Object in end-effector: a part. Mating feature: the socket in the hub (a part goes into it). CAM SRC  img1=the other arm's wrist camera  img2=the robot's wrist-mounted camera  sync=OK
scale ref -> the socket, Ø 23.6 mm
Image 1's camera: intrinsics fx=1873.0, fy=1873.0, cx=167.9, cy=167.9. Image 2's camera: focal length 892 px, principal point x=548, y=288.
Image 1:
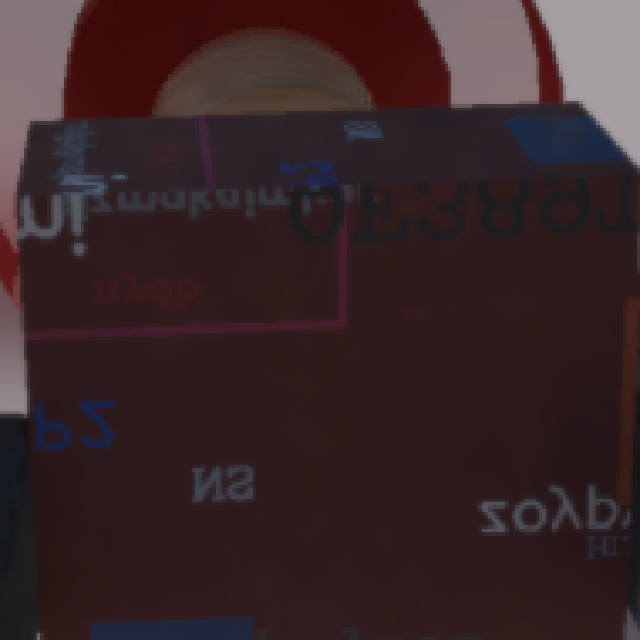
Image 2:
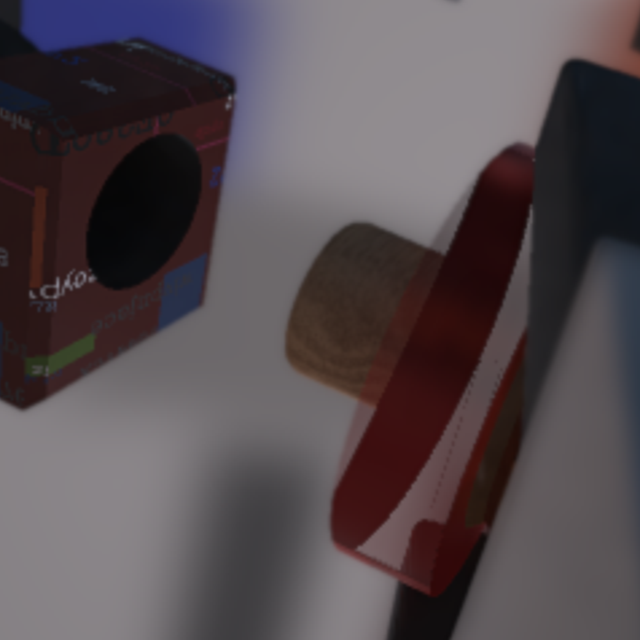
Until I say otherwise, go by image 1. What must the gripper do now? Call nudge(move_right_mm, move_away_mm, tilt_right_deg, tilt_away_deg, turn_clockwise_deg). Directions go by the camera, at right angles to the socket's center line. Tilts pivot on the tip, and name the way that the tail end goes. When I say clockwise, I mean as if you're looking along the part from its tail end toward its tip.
nudge(0.2, -0.4, 0, 0, 0)
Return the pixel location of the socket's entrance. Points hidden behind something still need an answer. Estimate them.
x=310, y=324
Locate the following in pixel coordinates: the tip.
x=279, y=206
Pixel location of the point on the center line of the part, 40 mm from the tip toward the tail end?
x=251, y=91
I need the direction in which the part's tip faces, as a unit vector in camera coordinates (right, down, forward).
[0.02, 0.29, -0.96]
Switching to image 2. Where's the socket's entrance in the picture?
x=148, y=212
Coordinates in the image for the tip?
x=329, y=295
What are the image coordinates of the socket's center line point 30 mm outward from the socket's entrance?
x=337, y=296
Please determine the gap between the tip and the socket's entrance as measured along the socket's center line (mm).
28.8 mm
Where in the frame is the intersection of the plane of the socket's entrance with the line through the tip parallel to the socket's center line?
x=148, y=214
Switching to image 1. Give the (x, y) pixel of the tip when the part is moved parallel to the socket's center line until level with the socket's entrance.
x=309, y=329
